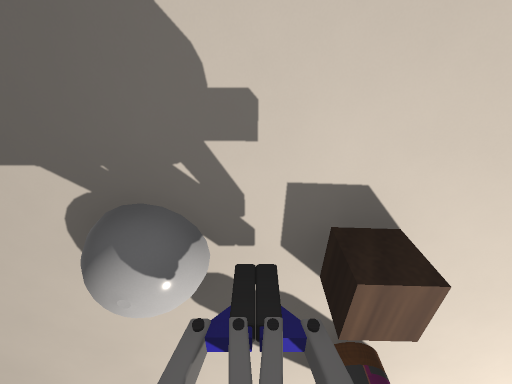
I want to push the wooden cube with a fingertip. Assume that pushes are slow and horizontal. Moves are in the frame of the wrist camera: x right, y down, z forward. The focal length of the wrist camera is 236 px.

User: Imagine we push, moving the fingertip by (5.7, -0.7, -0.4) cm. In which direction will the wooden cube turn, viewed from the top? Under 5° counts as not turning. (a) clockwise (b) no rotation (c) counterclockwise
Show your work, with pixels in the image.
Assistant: The push goes from (255, 272) to (372, 261).
In the image, it goes mostly right.
The center of mass is at (371, 280). Projected to the push's height, it's at (368, 275).
The push's line passes above the center of mass.
Pushing right, above the center of mass, turns it clockwise.
Answer: a
